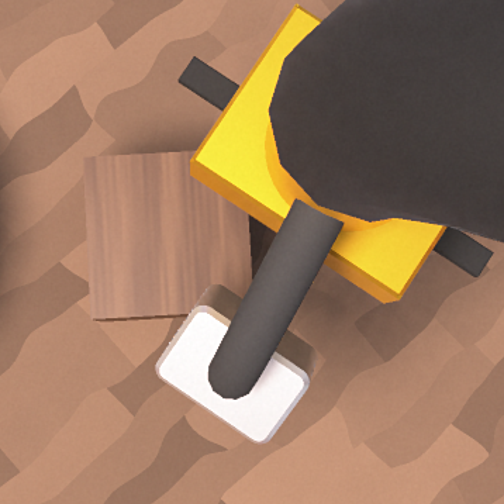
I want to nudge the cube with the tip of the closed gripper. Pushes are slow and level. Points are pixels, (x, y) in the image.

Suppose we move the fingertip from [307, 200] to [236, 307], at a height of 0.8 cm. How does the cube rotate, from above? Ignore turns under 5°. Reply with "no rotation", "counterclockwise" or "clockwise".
clockwise
